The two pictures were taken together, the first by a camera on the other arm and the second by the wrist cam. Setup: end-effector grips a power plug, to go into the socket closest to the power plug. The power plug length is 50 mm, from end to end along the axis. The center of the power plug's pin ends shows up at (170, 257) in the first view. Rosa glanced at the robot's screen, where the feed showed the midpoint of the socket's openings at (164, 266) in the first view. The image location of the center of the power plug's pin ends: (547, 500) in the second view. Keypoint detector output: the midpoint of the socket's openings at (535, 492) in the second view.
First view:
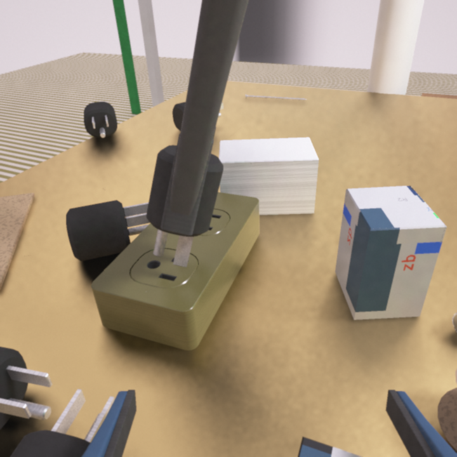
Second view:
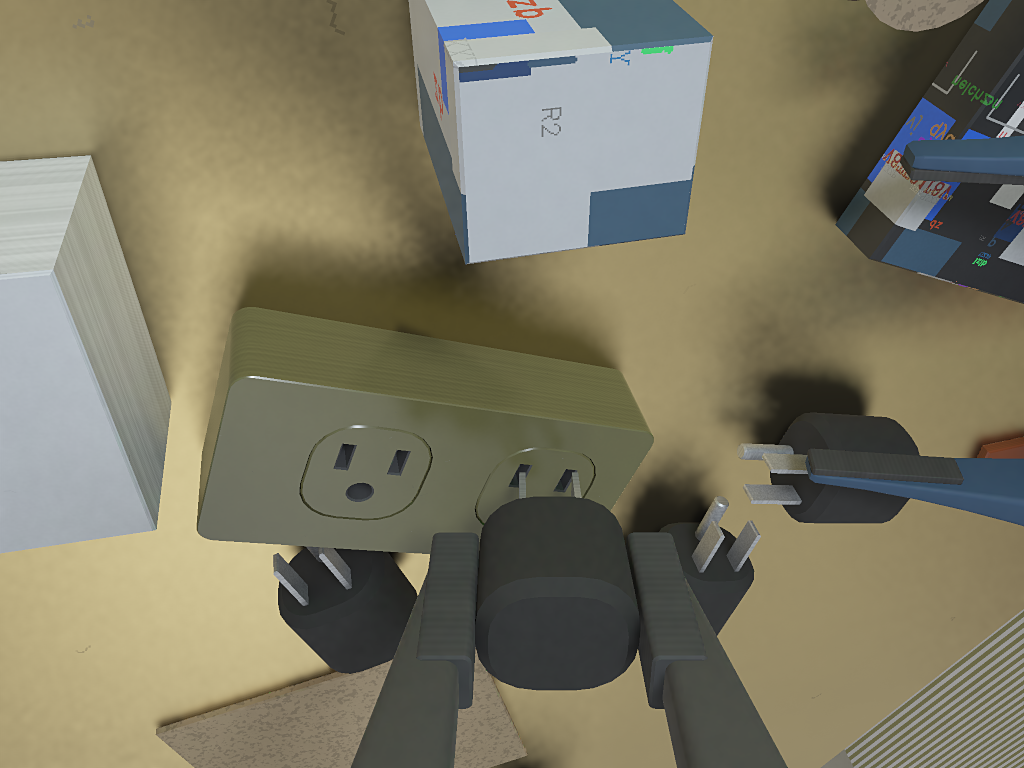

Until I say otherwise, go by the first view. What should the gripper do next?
Swing the power plug's back end 18 degrees left and 9 degrees towards the camera, pivoting on its tip. Roll it 20 degrees clockwise, as seen from its back end. Move the power plug 3.5 mm left and 2.2 mm away from the camera. Then slide it straight in.
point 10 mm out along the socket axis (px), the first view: (161, 250)
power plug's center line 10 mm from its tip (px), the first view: (174, 238)
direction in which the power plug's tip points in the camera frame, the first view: [-0.24, 0.91, 0.34]
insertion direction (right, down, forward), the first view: [0.04, 0.84, 0.55]
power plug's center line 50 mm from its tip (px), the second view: (558, 644)
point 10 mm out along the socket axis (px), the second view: (545, 522)
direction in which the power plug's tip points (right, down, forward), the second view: [0.00, -0.43, 0.90]
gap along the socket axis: 6.6 mm
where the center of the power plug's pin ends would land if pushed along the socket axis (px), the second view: (541, 481)
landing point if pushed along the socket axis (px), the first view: (172, 268)
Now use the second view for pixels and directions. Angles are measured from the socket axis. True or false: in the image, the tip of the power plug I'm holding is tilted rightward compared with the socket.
True
